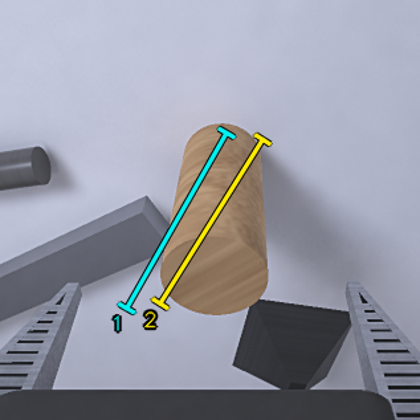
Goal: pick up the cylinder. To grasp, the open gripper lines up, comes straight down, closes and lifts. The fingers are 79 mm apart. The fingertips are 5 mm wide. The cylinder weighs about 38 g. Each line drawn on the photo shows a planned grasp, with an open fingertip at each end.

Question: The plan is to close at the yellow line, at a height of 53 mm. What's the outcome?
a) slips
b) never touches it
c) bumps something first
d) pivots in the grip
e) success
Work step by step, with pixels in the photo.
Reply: Open fingertips: (160, 303) and (262, 139)
Way in: clear.
The fingers overlap it by 21 mm from their tips.
Width at the pads: 32 mm
Once gripped, the pads press on it head-on.
Weight: about 38 g
Center of mass: (219, 208), 4 mm horizontally from the middle of where it's gripped
The pads can hold that.
Answer: e
